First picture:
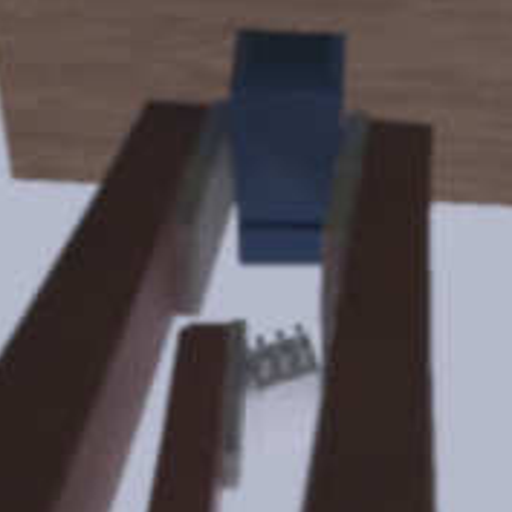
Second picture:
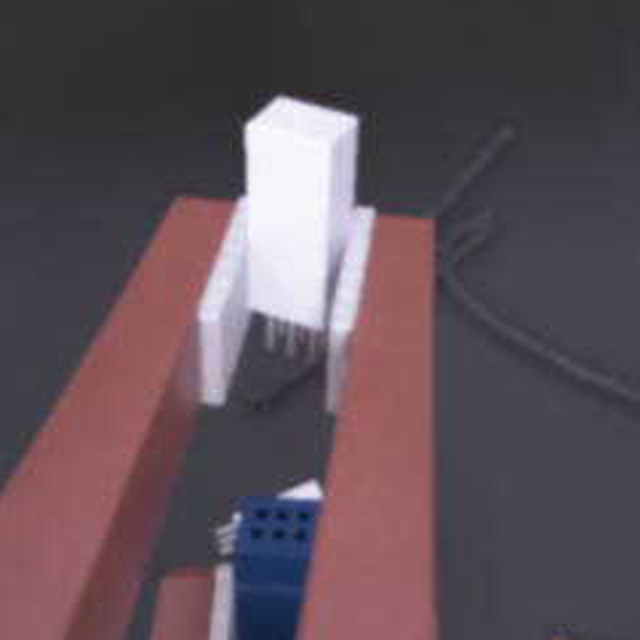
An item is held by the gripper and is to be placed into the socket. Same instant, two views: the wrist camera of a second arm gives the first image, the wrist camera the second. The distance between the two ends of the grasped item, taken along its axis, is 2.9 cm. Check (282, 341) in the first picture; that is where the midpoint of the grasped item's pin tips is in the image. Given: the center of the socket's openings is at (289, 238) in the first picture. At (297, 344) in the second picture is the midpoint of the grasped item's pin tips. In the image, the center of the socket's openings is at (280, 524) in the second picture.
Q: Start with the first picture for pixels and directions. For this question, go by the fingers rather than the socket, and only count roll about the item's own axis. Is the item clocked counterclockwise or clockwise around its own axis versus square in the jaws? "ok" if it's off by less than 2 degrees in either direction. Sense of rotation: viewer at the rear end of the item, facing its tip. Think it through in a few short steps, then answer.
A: Across its tip, its midline runs from (259, 347) to (304, 334)
Square in the fingers, that would run from (259, 341) to (304, 340)
So it's rolled about 18° clockwise
Answer: Clockwise
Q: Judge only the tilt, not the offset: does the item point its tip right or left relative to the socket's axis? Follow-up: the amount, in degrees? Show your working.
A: Tip at (282, 341)
20 mm back along its center line: (283, 404)
If it were straight, that would be at (282, 418)
The difference has a component of 1.2 px right
At about 7.25 px/mm, that's 1.2 / 7.25 = 0.2 mm
Its rear end leans asin(0.2 / 20) = 1° that way, so its tip points left
Answer: 1 degree left
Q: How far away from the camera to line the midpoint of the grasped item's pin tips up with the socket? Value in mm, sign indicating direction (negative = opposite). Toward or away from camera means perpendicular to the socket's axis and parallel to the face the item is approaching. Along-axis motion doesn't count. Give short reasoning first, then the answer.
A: The first picture: tip at (282, 341), socket at (289, 238)
The second picture: tip at (297, 344), socket at (280, 524)
Let g be the gap along the axis, d the offset away from the first picture's camera, and s the offset to the right in the first picture
s ≈ -1.0 mm
In the first picture it looks 13.0 mm out along the axis: 0.6 g - 0.8 d - 0.01 s = 13.0
In the second picture it looks 18.0 mm out along the axis: 0.54 g + 0.81 d + 0.2 s = 18.0
Solving: g = 27.3 mm, d = 4.3 mm
Answer: -4.3
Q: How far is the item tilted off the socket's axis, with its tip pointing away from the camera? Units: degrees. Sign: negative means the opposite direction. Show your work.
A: Tip at (282, 341)
20 mm back along its center line: (283, 404)
If it were straight, that would be at (282, 418)
The difference has a component of 13.8 px farther from the camera
At about 6.52 px/mm, that's 13.8 / 6.52 = 2.1 mm
Its rear end leans asin(2.1 / 20) = 6° that way, so its tip points closer to the camera
Answer: -6
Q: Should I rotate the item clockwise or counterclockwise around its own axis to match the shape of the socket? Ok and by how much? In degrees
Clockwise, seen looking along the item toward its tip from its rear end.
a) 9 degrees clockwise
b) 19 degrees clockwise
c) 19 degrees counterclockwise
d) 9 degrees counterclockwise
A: c
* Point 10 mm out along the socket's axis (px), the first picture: (289, 291)
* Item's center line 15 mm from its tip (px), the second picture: (300, 233)
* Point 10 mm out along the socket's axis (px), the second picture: (280, 473)
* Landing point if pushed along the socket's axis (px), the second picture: (296, 494)
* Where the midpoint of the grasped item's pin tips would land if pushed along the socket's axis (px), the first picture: (280, 209)
